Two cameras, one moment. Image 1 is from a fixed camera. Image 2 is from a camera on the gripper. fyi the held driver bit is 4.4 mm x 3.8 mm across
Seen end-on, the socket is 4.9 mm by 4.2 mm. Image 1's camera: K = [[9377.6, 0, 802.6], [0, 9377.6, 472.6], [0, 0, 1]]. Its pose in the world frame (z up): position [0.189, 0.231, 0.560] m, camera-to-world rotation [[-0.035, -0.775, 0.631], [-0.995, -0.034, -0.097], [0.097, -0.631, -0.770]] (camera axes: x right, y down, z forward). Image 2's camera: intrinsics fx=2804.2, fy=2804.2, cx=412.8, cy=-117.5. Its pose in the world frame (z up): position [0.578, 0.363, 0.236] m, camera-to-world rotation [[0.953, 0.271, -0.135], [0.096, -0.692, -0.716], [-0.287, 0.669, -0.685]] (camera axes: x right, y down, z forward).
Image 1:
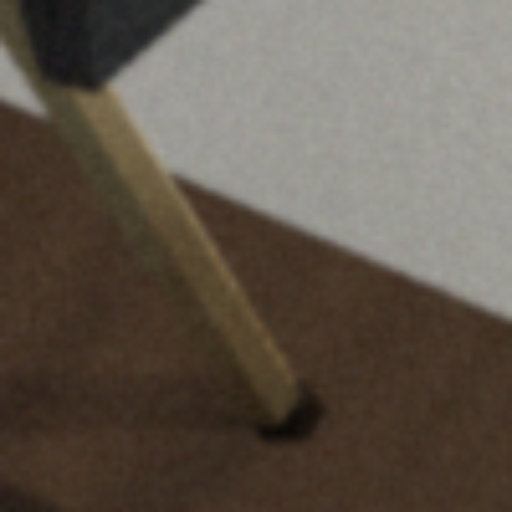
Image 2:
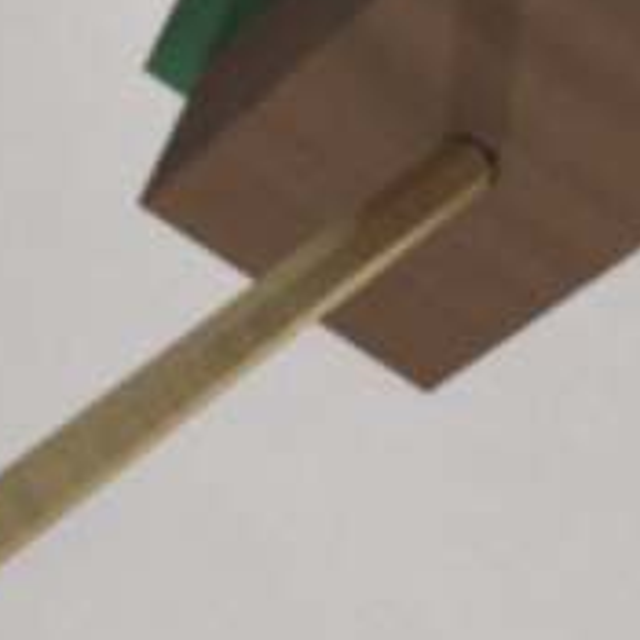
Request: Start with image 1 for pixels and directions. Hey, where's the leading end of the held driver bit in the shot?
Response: (266, 396)

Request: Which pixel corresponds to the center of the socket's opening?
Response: (281, 410)

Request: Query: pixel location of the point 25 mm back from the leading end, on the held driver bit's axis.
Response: (180, 260)

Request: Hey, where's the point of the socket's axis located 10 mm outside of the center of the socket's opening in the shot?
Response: (290, 306)

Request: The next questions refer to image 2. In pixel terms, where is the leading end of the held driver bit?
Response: (467, 163)

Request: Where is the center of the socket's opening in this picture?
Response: (465, 160)

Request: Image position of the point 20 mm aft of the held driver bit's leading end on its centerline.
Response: (299, 290)

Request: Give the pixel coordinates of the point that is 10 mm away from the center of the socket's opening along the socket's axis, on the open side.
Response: (425, 268)

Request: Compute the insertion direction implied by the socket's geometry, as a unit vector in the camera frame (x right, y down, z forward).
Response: [0.29, -0.67, 0.69]

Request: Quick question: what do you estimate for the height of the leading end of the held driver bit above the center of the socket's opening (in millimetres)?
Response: 1

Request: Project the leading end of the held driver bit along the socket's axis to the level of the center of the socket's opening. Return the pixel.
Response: (471, 153)

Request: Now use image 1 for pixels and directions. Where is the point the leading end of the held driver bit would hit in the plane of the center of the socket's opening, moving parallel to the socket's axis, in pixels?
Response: (265, 406)

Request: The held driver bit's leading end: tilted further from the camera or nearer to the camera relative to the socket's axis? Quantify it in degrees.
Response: 21.5° further

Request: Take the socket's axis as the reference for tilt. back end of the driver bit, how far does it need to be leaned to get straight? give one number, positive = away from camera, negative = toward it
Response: +21.5°

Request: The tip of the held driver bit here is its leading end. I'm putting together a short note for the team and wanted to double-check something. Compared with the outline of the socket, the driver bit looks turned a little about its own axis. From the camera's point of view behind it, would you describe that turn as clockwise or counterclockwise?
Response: Clockwise

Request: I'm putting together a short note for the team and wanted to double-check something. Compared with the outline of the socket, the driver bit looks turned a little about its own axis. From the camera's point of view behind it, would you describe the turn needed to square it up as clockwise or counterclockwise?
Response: Counterclockwise

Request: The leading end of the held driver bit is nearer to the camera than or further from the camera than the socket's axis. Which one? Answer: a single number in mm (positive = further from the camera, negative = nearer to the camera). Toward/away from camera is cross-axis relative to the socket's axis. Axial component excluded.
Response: 0

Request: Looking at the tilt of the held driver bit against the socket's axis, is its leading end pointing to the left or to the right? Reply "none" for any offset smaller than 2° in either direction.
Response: Right

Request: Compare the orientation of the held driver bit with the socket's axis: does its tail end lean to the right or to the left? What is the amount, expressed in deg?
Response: 13.2° left

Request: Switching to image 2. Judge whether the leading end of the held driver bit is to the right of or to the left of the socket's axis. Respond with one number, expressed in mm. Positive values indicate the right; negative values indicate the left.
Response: 0
